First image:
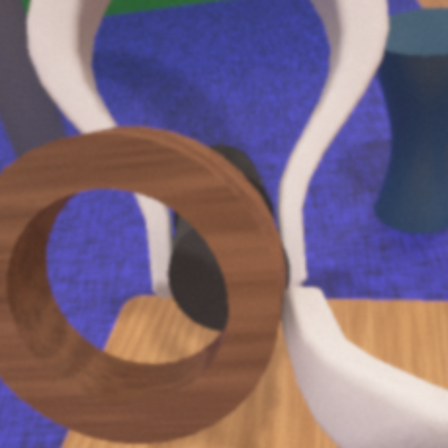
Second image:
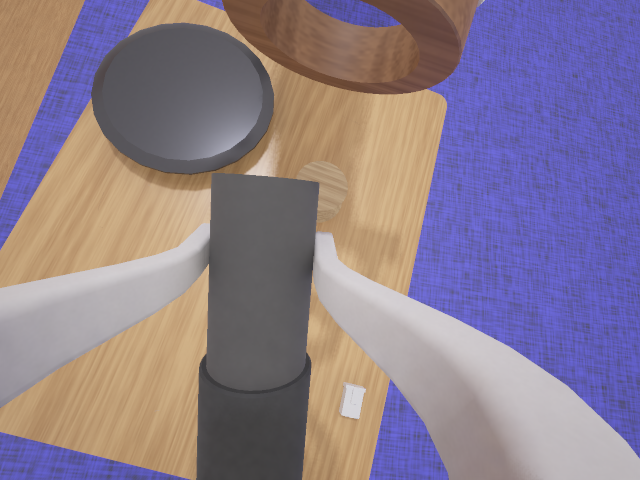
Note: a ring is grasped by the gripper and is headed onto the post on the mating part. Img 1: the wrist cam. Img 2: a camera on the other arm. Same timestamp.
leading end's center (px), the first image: x=141, y=273
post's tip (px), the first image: x=229, y=276
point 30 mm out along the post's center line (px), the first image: x=235, y=338
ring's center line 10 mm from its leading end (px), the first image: x=121, y=295
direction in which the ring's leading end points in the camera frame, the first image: [0.13, -0.32, 0.94]
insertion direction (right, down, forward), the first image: [-0.05, -0.33, 0.94]
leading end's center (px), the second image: x=339, y=47
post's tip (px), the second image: x=267, y=178
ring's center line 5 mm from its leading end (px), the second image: x=345, y=20
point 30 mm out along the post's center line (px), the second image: x=274, y=45
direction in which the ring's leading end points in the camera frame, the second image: [-0.25, 0.96, 0.15]
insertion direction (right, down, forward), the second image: [-0.08, 0.99, 0.14]
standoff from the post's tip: 26.1 mm
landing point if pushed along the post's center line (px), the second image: x=327, y=181
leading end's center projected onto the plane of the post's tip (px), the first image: x=156, y=231

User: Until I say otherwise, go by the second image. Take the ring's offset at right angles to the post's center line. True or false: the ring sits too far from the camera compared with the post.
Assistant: False

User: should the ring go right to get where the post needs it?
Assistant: no

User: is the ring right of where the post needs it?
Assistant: yes

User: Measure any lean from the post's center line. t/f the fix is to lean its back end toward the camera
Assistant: false

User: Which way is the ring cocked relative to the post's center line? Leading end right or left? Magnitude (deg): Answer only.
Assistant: left, 10°

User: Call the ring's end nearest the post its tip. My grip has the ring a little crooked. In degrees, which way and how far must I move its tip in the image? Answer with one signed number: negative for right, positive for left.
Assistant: -10°
